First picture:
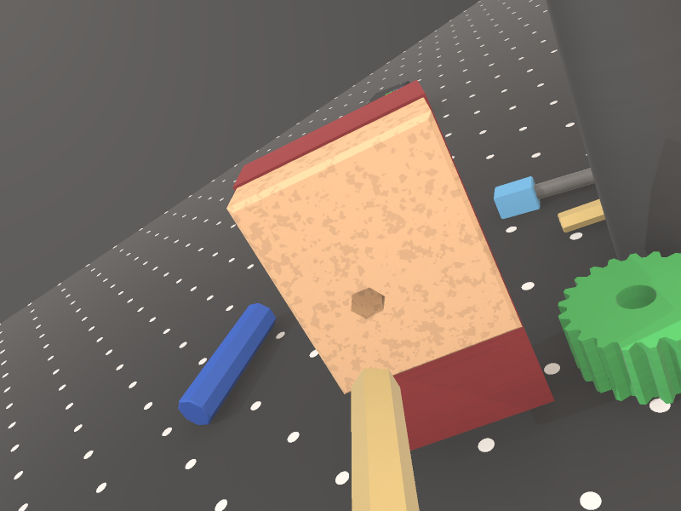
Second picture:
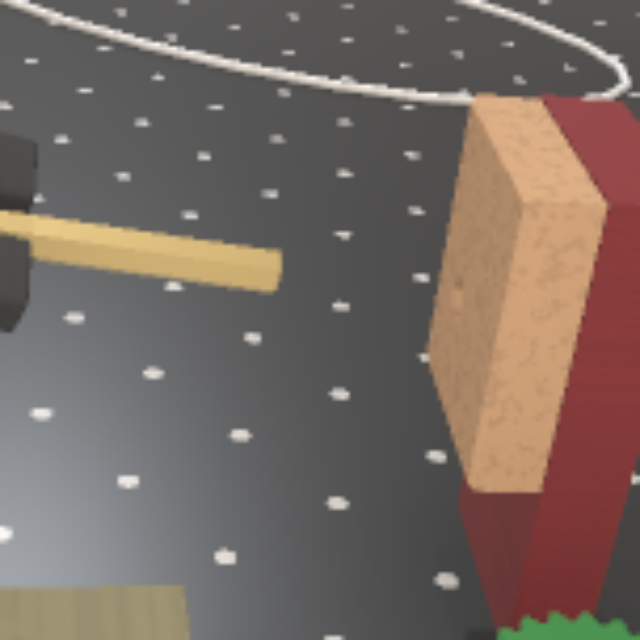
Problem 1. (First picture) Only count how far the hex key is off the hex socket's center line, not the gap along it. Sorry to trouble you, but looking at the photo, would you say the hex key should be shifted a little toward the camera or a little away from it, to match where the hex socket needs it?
away

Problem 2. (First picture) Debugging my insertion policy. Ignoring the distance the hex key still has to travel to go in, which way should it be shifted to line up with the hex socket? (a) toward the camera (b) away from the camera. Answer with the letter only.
b

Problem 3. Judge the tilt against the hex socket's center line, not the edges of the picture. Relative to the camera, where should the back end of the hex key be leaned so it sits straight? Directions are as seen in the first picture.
Away from the camera

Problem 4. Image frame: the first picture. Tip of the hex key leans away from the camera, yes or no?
Yes
